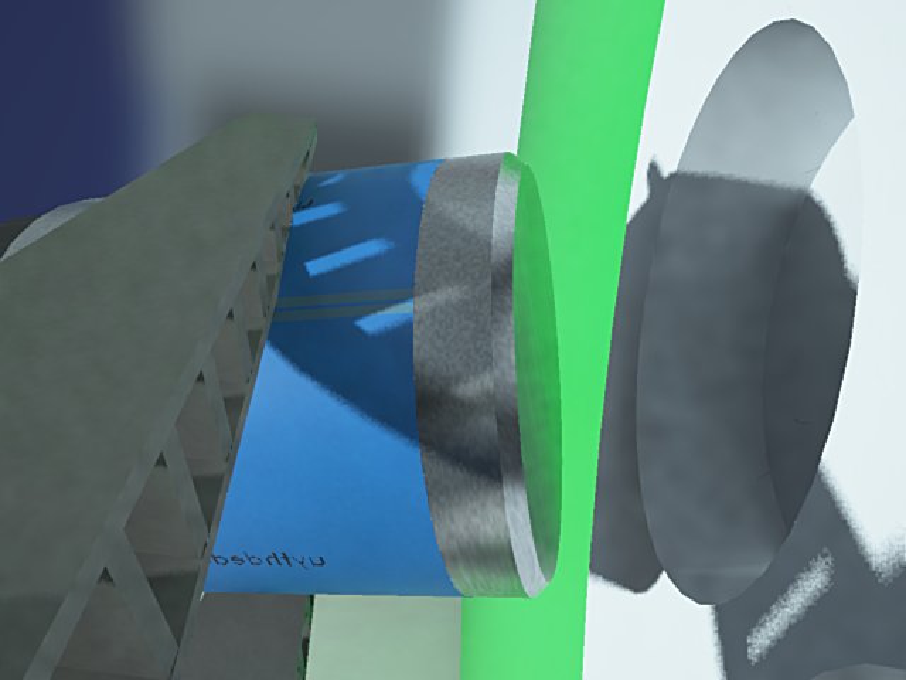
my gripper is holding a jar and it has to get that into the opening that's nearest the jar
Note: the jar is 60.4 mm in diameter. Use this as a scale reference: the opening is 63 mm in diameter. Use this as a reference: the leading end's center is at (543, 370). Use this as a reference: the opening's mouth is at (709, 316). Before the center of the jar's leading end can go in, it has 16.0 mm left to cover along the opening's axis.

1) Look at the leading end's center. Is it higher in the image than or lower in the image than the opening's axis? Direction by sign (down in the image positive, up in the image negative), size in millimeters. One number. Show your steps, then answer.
Leading end at (543, 370), opening at (709, 316)
Gap along the axis ≈ 16.0 mm
Pushed straight in, it lands at (657, 384)
Its miss has a component of 73.8 px down in the image
Scale that way ≈ 7.86 px/mm
Offset = 73.8 / 7.86 = 9.4 mm
Final answer: 9.4

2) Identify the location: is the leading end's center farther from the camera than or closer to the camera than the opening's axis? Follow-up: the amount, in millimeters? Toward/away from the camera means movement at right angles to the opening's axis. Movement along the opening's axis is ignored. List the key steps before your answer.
Leading end at (543, 370), opening at (709, 316)
Gap along the axis ≈ 16.0 mm
Pushed straight in, it lands at (657, 384)
Its miss has a component of 42.8 px farther from the camera
Scale that way ≈ 2.35 px/mm
Offset = 42.8 / 2.35 = 18.2 mm
Final answer: Farther, 18.2 mm

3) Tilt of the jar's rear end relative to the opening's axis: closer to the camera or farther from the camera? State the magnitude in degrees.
Farther, 12°

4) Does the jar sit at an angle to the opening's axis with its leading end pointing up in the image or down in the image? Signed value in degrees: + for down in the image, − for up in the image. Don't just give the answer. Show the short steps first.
Leading end at (543, 370)
30 mm back along its center line: (342, 380)
If it were straight, that would be at (331, 344)
The difference has a component of 37.0 px down in the image
At about 6.9 px/mm, that's 37.0 / 6.9 = 5.4 mm
Its rear end leans asin(5.4 / 30) = 10° that way, so its leading end points up in the image
Final answer: -10
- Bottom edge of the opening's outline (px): (674, 586)
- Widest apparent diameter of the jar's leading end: 415 px
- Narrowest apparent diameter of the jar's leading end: 44 px
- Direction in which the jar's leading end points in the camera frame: [0.97, -0.06, -0.22]
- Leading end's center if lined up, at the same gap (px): (570, 299)
